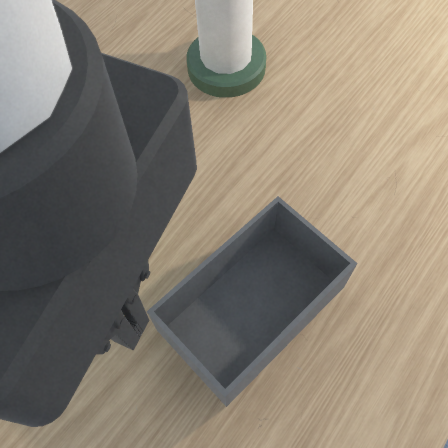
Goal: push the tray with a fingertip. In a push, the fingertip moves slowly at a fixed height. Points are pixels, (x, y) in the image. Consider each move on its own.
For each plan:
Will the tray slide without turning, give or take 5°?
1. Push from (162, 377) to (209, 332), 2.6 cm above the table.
Yes.
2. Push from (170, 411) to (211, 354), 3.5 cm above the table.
Yes.
